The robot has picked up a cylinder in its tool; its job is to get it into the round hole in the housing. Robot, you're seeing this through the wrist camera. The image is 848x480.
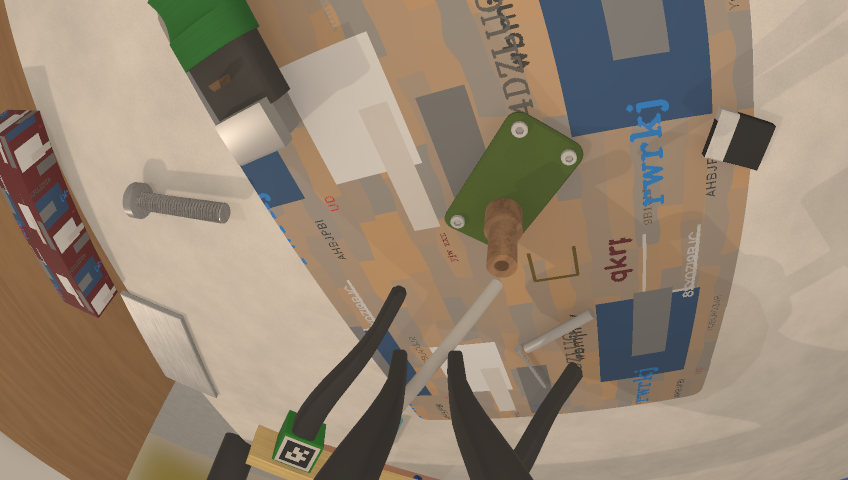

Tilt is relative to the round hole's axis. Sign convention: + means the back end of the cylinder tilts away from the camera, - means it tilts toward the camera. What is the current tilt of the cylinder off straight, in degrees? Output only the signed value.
+9

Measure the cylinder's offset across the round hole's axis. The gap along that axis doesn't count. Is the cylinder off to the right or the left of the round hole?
It's off to the left.

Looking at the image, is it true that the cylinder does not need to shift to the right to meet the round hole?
No

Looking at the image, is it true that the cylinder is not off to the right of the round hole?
Yes

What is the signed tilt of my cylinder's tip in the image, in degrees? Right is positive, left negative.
29°

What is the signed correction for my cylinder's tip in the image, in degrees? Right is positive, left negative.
-29°

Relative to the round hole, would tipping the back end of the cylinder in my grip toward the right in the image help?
Yes
